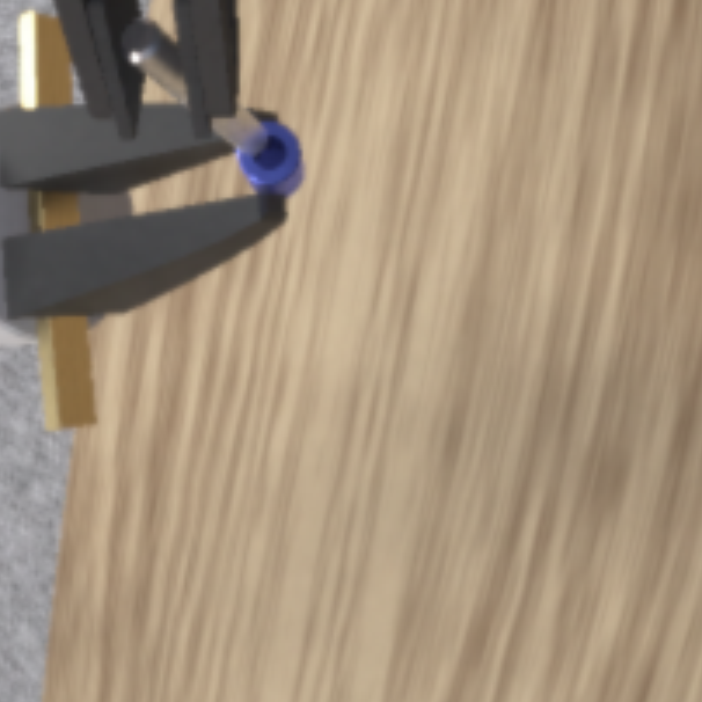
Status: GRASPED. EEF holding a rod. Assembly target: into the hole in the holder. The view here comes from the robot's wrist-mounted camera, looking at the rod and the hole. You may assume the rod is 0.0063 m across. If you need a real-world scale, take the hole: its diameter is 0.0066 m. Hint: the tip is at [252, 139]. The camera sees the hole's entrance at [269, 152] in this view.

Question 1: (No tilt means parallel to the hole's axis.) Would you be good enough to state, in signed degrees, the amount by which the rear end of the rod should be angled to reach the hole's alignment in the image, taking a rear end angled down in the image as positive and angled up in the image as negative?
+3.1°
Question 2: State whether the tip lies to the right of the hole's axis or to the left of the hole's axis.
Left
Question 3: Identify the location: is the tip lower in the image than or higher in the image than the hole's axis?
Higher
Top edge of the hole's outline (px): [269, 135]
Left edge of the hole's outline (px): [251, 152]
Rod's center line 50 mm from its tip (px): [156, 53]
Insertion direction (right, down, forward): [-0.01, 0.14, 0.99]
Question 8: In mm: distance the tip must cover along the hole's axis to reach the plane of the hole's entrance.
Hard to tell from nearly end-on: roughly 0 to 7 mm. A look from the side would help.
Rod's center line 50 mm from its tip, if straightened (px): [224, 69]
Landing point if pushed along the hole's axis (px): [253, 140]
